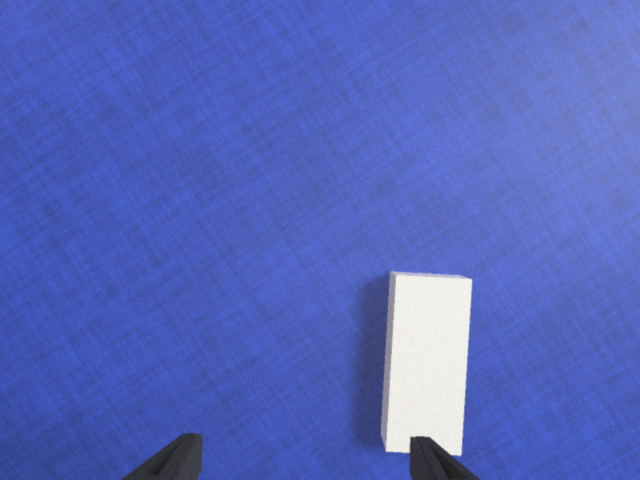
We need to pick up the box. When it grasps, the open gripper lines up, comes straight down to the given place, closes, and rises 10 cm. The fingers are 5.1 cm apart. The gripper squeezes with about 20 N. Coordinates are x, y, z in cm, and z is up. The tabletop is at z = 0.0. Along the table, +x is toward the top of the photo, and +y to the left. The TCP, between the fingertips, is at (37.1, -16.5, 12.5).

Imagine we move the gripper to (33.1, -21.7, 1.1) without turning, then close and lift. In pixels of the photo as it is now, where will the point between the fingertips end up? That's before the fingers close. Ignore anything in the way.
(425, 434)

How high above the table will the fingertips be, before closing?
1.1 cm

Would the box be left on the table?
No
